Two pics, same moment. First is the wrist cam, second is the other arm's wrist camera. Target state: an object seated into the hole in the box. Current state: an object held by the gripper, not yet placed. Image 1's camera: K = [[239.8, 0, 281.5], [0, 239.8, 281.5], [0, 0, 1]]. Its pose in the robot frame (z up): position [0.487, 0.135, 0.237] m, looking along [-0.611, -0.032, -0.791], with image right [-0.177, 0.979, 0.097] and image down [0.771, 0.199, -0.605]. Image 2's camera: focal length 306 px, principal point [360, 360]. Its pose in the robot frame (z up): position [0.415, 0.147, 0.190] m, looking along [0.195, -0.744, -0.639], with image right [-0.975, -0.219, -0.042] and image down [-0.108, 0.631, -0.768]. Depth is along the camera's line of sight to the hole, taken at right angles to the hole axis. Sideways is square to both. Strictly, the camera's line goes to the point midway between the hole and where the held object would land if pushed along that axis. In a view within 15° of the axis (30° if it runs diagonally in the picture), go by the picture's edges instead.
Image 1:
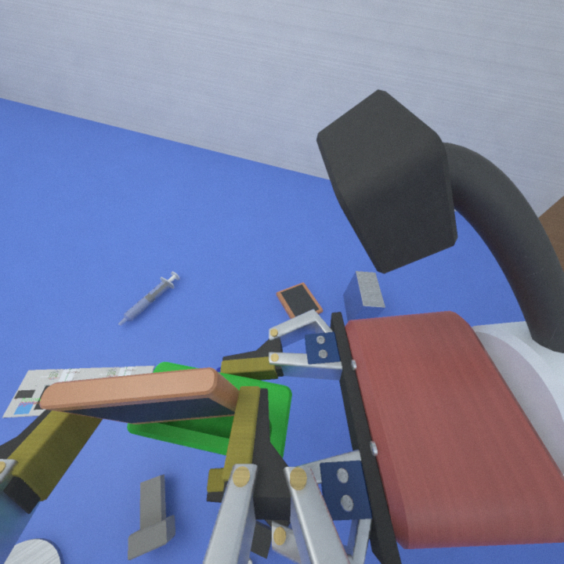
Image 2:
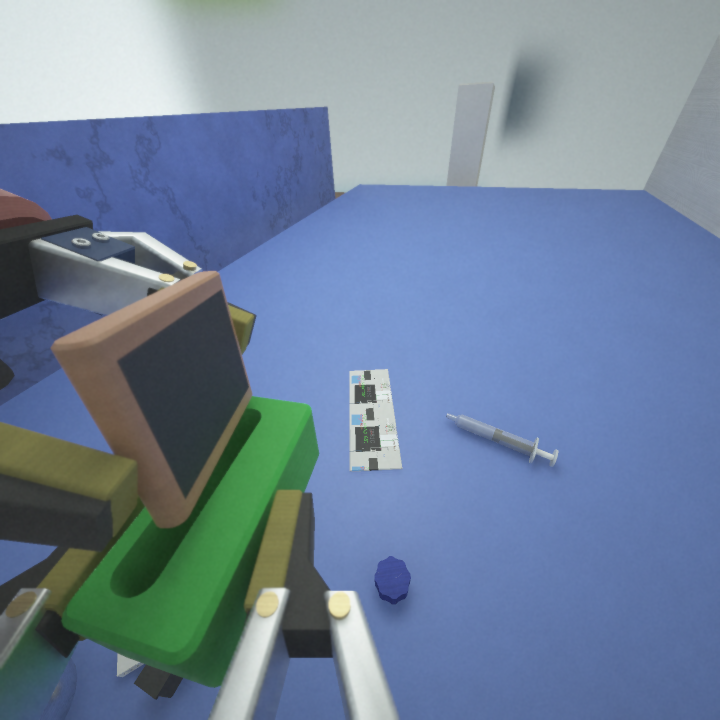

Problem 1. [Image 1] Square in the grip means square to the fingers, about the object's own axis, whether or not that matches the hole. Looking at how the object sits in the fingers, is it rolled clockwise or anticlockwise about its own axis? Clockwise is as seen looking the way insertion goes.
Anticlockwise
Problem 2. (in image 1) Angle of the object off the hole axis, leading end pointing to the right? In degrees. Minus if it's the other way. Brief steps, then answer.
Leading end at [190, 410]
30 mm back along its center line: [155, 397]
If it were straight, that would be at [168, 394]
The difference has a component of 12.1 px to the left
At about 2.87 px/mm, that's 12.1 / 2.87 = 4.2 mm
Its tail end leans asin(4.2 / 30) = 8° that way, so its leading end points to the right
So: +8
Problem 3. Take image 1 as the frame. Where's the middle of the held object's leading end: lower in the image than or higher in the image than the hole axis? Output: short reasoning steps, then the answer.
Leading end at [190, 410], hole at [210, 419]
Gap along the axis ≈ 6.0 mm
Pushed straight in, it lands at [193, 412]
Its miss has a component of 6.3 px toward the top of the picture
Scale that way ≈ 2.45 px/mm
Offset = 6.3 / 2.45 = 2.6 mm
So: Higher
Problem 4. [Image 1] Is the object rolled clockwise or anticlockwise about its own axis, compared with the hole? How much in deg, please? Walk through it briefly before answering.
Across its leading end, its midline runs from [189, 418] to [191, 402]
Matched to the hole, that would run from [187, 417] to [193, 403]
So it's rolled about 14° anticlockwise
So: Anticlockwise, 14 degrees
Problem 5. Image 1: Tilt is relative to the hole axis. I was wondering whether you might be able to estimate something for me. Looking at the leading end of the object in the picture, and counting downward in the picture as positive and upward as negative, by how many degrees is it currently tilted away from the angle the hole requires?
-2°
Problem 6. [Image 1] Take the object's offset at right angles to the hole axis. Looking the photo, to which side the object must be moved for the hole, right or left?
Right
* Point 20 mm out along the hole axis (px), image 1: [200, 411]
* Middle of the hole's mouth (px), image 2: [202, 478]
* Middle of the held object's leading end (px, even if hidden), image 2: [216, 443]
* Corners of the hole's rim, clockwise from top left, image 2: [237, 406], [266, 411], [142, 602], [99, 589]
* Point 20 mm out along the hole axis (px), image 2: [176, 433]
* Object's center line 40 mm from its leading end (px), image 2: [169, 320]
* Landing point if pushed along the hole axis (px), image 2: [222, 456]
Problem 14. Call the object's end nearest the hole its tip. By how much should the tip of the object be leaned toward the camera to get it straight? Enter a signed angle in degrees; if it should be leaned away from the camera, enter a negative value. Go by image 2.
-7°
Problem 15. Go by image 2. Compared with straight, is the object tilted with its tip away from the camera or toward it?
It's tilted with its tip toward the camera.
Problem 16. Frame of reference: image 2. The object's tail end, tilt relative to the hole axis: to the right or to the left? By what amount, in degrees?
Right, 4 degrees
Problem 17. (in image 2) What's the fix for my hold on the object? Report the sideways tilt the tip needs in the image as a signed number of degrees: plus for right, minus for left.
4°
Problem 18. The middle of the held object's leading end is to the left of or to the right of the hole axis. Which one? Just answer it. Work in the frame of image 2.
Right
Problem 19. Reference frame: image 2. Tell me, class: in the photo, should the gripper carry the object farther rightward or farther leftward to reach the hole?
It should carry it farther leftward.
